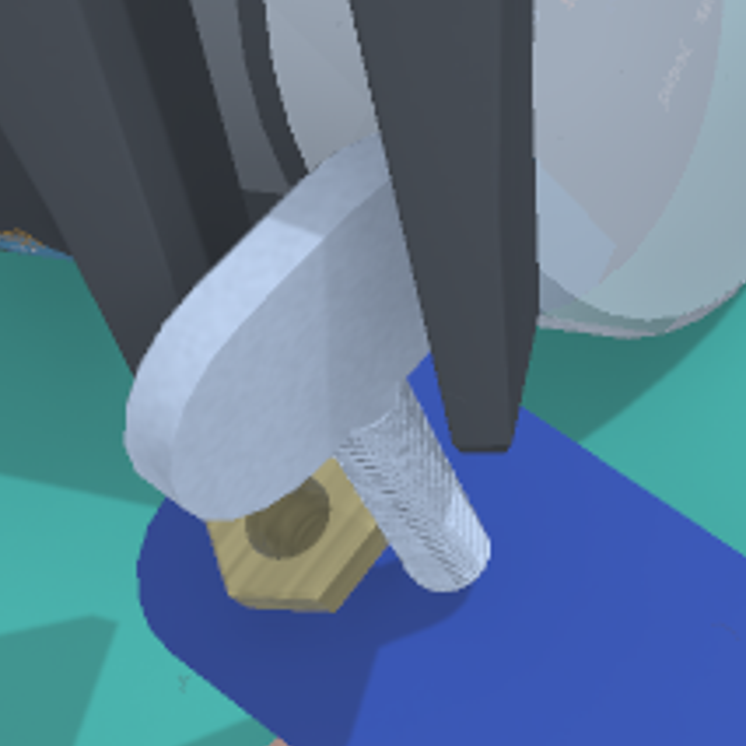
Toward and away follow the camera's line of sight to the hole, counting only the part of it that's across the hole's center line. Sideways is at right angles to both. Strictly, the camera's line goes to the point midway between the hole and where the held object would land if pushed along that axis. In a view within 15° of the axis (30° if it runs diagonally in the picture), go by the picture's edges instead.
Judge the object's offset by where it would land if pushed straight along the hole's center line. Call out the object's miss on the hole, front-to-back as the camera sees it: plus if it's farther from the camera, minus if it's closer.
-12.5 mm
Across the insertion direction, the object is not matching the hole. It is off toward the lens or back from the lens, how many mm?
Toward the lens, 12.5 mm.
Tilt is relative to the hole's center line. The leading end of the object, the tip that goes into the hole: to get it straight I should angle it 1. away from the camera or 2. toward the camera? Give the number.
2
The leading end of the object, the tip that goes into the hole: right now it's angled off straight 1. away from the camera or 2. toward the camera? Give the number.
1
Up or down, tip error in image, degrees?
Down 9°
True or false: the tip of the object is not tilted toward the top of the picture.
True
